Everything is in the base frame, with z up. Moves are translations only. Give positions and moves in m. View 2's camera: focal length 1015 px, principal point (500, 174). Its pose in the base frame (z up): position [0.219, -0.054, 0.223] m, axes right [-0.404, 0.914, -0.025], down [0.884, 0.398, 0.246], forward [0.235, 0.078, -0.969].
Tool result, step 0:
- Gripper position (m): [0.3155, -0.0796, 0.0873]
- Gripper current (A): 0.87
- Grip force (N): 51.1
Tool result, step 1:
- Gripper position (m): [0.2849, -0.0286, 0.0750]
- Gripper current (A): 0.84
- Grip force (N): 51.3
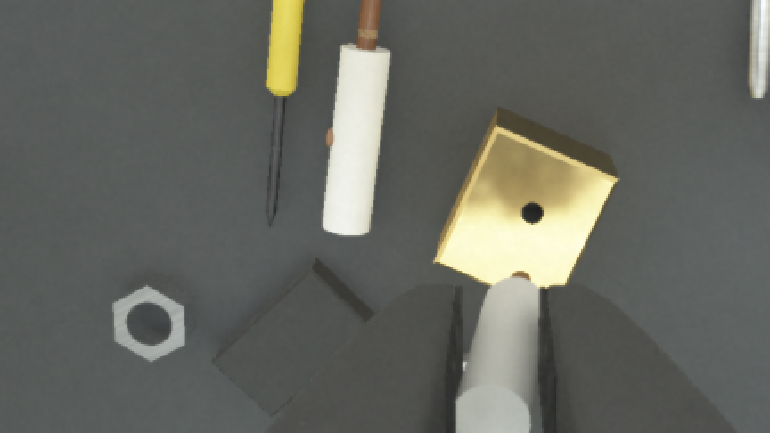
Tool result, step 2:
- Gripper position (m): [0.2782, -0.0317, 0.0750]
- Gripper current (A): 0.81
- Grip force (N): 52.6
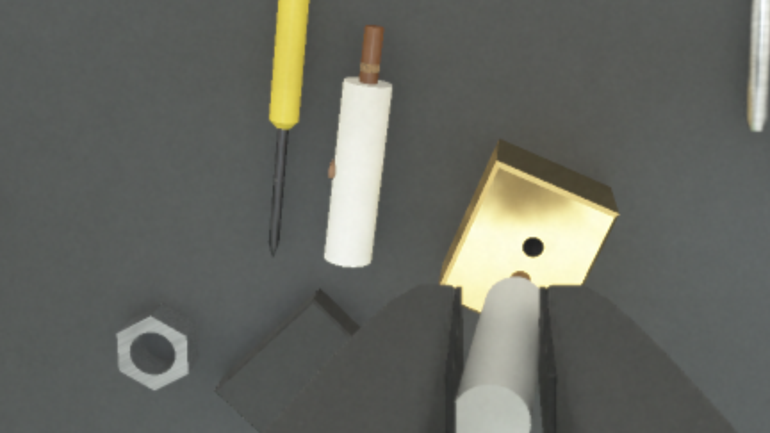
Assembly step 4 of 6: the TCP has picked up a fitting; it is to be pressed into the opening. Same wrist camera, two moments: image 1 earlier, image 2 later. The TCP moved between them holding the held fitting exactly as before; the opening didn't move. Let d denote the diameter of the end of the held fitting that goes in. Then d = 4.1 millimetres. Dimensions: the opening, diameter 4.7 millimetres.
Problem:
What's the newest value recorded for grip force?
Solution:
52.6 N
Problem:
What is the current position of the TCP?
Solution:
[0.2782, -0.0317, 0.0750]
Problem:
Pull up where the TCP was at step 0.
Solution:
[0.3155, -0.0796, 0.0873]
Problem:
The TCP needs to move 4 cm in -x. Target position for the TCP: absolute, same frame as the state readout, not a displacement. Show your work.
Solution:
Now at [0.2782, -0.0317, 0.0750]
Move by [-0.0400, 0.0000, 0.0000]
x: 0.2782 - 0.0400 = 0.2382
y: -0.0317 + 0.0000 = -0.0317
z: 0.0750 + 0.0000 = 0.0750
Answer: [0.2382, -0.0317, 0.0750]
